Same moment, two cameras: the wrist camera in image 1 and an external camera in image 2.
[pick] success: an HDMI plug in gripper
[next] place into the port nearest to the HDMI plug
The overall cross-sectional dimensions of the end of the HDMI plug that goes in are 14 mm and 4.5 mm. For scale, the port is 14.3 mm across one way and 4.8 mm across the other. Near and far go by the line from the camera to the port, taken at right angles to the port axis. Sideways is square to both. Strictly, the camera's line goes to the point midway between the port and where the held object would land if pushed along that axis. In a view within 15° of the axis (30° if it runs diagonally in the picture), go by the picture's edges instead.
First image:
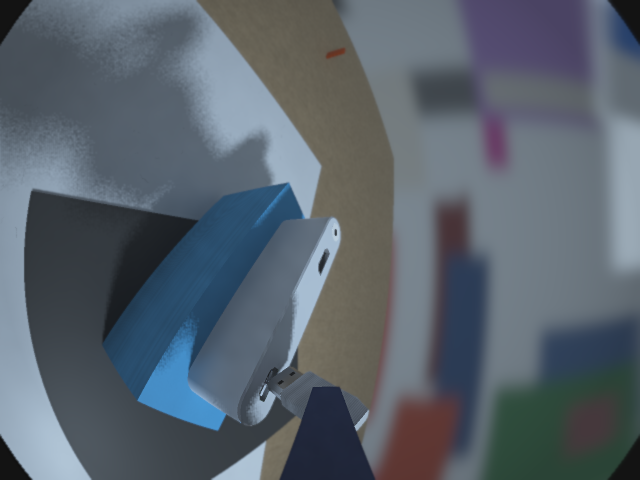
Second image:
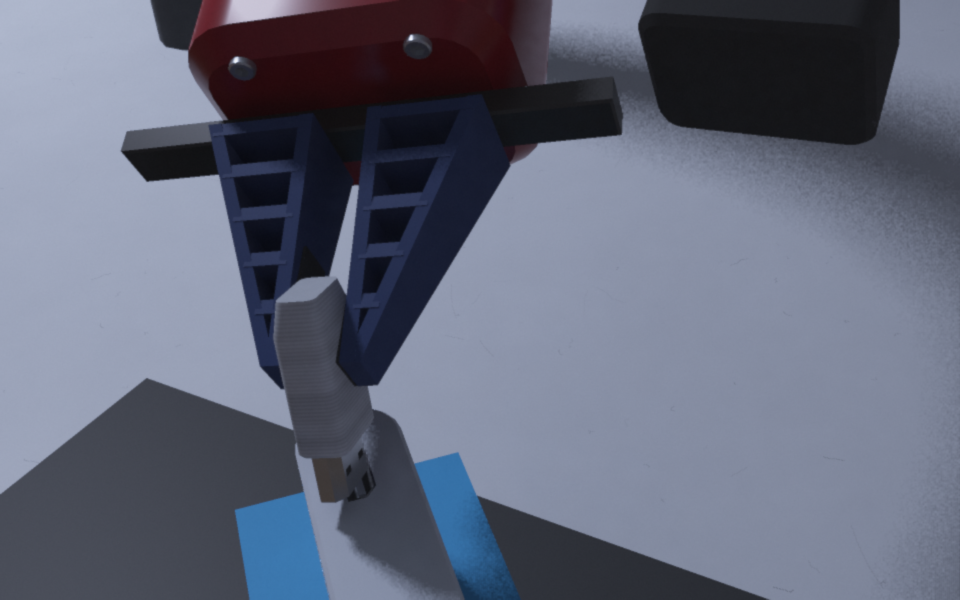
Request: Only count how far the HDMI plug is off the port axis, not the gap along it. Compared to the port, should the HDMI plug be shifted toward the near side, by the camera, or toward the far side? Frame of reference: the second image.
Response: Toward the far side, 5 mm.
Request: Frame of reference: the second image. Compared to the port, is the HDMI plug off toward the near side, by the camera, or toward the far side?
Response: Toward the near side, 5 mm.
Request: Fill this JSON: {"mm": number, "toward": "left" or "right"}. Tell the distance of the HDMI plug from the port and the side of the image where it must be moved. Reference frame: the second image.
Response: {"mm": 2, "toward": "right"}
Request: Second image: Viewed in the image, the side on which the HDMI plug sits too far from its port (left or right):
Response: Left
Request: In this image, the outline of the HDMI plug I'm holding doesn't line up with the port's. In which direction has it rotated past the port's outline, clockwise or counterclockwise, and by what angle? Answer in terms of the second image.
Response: Clockwise, 29°.
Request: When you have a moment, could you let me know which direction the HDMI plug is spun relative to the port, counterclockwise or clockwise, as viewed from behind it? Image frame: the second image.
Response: Clockwise
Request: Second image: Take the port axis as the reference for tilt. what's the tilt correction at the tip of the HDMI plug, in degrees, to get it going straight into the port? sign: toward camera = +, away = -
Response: -16°
